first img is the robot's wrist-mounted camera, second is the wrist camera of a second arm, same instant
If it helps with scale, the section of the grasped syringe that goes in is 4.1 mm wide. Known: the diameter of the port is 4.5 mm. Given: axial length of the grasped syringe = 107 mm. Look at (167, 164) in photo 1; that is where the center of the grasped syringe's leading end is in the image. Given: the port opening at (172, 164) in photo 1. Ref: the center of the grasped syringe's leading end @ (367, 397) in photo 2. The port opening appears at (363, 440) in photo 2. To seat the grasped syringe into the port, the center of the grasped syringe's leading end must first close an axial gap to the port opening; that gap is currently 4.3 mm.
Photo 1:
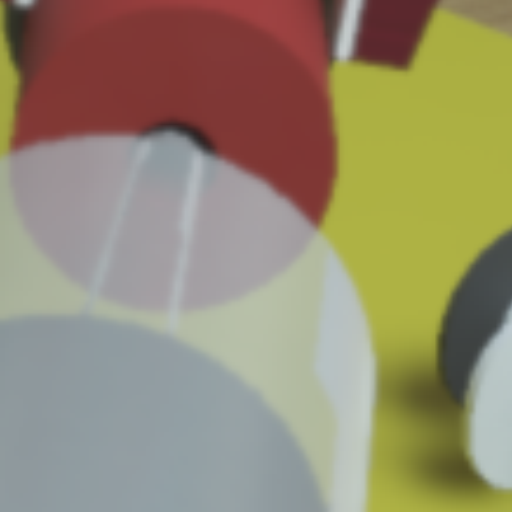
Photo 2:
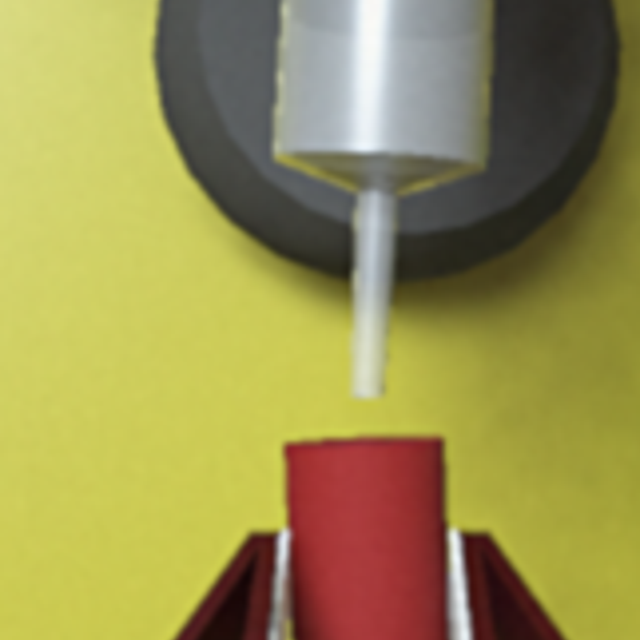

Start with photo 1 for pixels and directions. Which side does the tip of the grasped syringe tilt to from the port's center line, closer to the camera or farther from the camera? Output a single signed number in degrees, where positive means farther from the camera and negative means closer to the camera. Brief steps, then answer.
If it were straight, the grasped syringe would be seen about 23° from end-on
It's seen about 22° from end-on
Its rear end leans 23 - 22 = 1° closer to the camera, so its tip points farther from the camera
=> 1
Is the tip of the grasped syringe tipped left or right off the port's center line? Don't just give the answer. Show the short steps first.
Tip at (167, 164)
30 mm back along its center line: (93, 459)
If it were straight, that would be at (164, 470)
The difference has a component of 71.0 px left
At about 26.33 px/mm, that's 71.0 / 26.33 = 2.7 mm
Its rear end leans asin(2.7 / 30) = 5° that way, so its tip points right
=> Right
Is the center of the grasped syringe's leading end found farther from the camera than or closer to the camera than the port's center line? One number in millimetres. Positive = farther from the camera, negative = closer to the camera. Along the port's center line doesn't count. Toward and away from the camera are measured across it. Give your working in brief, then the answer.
Photo 1: tip at (167, 164), port at (172, 164)
Photo 2: tip at (367, 397), port at (363, 440)
Let g be the gap along the axis, d the offset away from photo 1's camera, and s the offset to the right in photo 1
s ≈ -0.2 mm
In photo 1 it looks 0.0 mm out along the axis: 0.38 g + 0.92 d = 0.0
In photo 2 it looks 4.2 mm out along the axis: 1.0 g + 0.06 d - 0.01 s = 4.2
Solving: g = 4.3 mm, d = -1.8 mm
=> -1.8
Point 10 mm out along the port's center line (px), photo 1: (171, 248)
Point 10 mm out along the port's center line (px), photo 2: (359, 339)
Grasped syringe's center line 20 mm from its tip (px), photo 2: (378, 192)
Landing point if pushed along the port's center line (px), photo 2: (369, 441)
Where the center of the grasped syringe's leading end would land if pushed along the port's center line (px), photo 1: (168, 130)
